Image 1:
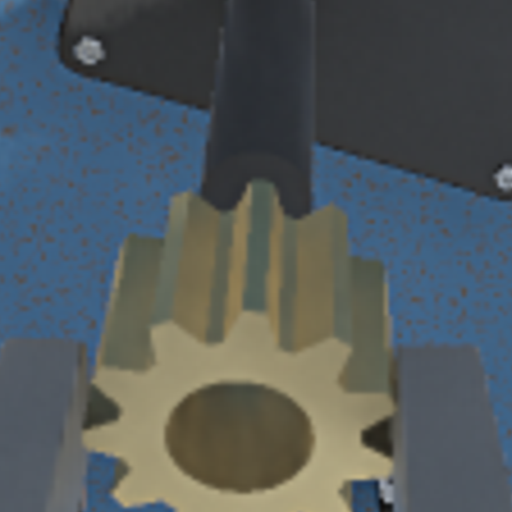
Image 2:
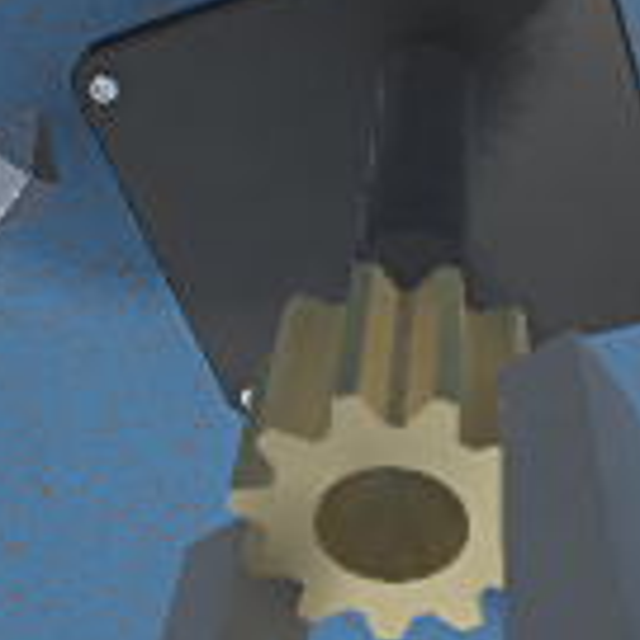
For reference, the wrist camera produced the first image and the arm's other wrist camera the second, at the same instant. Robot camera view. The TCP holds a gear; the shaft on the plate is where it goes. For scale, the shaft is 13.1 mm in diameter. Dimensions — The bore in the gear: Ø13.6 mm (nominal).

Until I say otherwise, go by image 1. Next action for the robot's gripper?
It's lined up and straight, so push it straight on.
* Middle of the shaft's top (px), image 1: (255, 201)
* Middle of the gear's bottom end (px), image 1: (249, 300)
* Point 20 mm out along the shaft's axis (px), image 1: (248, 304)
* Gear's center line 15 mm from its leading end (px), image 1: (242, 395)
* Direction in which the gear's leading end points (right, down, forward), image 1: [0.04, -0.61, 0.79]
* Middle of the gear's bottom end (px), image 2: (402, 384)
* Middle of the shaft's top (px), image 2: (411, 281)
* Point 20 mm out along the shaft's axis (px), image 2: (402, 387)
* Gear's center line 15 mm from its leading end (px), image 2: (395, 481)
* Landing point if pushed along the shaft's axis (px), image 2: (411, 282)
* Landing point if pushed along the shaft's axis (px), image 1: (256, 201)
